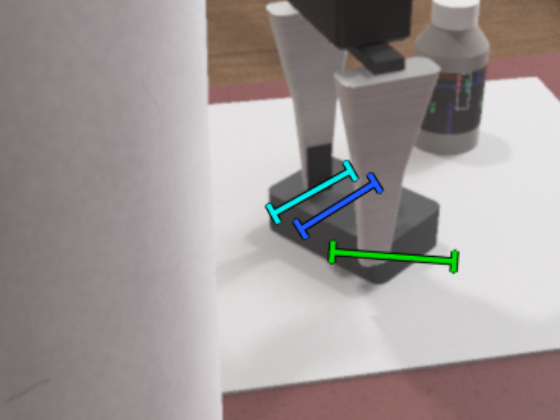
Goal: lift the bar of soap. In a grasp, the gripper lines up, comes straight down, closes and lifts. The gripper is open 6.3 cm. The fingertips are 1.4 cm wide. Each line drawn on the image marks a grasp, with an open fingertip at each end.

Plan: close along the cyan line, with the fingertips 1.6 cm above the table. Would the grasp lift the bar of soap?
Yes
